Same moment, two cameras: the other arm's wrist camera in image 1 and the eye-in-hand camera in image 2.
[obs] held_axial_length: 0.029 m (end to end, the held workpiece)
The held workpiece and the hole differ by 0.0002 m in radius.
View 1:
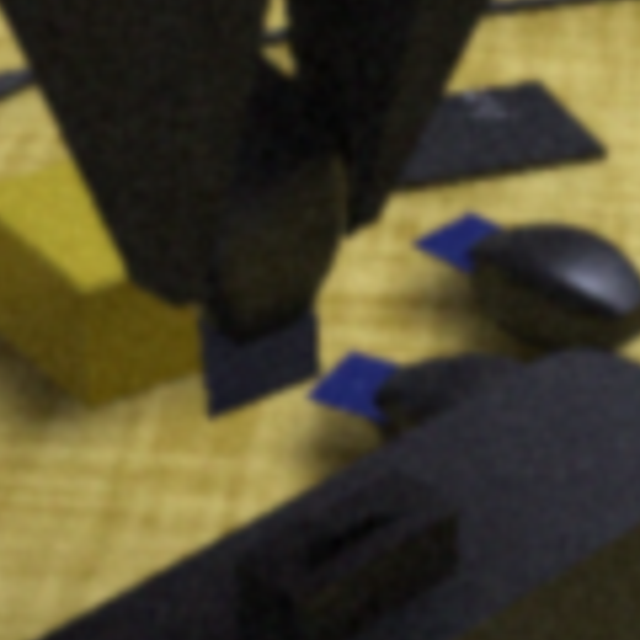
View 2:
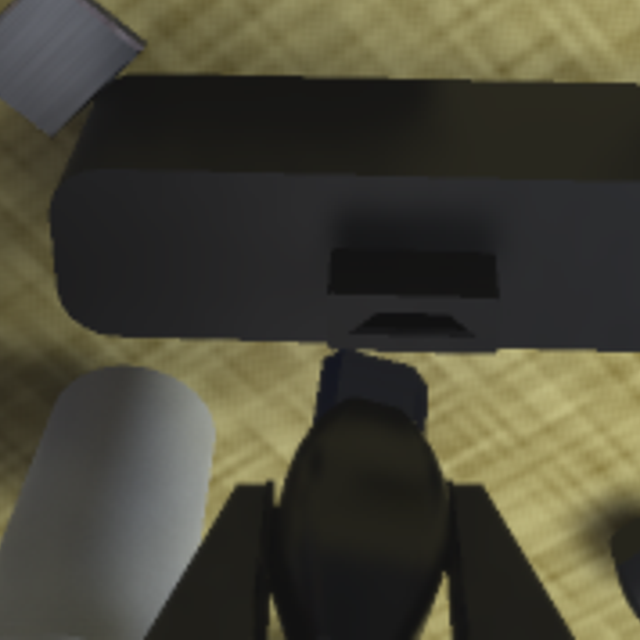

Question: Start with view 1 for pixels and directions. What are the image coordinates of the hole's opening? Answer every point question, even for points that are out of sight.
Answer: (349, 532)
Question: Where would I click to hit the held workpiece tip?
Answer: (260, 395)
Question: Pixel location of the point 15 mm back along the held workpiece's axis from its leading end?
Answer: (247, 234)
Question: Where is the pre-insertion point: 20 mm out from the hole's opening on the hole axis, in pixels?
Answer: (352, 325)
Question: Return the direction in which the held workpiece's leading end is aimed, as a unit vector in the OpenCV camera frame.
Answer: [0.02, 0.77, 0.64]
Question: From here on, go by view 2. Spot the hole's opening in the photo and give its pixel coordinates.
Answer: (412, 324)
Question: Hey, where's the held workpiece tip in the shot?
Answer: (377, 363)
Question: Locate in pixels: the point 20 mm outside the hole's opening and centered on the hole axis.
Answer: (414, 488)
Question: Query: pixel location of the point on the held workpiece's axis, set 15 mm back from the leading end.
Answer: (363, 499)
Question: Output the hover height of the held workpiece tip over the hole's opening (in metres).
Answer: 0.0120
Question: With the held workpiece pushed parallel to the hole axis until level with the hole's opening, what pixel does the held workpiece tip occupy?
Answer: (380, 274)
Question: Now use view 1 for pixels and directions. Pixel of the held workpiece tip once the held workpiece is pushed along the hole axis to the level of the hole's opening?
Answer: (261, 516)
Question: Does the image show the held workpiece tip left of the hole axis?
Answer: yes
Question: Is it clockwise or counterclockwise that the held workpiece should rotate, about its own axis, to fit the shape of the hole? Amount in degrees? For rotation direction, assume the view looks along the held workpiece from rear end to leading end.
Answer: 13° counterclockwise
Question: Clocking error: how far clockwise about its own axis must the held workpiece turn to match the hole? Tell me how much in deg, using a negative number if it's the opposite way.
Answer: -13
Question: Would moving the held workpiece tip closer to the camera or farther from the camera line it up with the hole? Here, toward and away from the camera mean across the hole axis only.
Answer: closer
